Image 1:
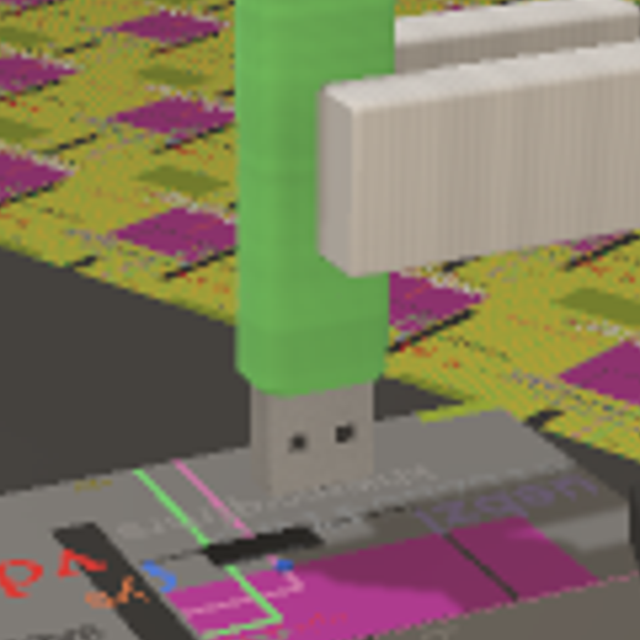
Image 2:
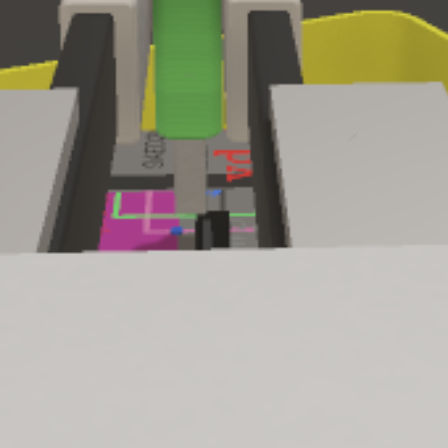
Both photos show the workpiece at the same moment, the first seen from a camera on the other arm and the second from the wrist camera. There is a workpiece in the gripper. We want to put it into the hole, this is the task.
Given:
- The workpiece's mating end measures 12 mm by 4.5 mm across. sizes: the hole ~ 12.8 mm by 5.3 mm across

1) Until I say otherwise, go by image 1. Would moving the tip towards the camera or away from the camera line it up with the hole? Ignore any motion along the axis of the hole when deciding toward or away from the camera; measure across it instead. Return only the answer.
Away
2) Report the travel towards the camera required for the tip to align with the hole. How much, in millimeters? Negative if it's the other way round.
-0.9
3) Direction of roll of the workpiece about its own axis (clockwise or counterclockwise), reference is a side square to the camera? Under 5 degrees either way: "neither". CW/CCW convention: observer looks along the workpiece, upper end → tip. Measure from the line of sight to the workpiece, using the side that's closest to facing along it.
Counterclockwise
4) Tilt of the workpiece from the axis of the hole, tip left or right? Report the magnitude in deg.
0 degrees
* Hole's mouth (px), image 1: (261, 546)
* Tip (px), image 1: (312, 479)
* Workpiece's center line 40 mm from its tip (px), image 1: (314, 103)
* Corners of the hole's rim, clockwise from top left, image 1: (196, 547), (305, 524), (326, 544), (216, 568)
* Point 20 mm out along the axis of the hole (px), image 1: (260, 371)
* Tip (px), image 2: (191, 195)
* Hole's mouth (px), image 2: (212, 231)
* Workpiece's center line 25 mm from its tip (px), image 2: (188, 34)
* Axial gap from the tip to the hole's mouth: 8.2 mm
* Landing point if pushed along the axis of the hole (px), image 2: (192, 246)
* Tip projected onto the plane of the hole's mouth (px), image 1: (311, 550)
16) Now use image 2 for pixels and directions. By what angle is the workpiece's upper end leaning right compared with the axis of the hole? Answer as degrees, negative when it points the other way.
0
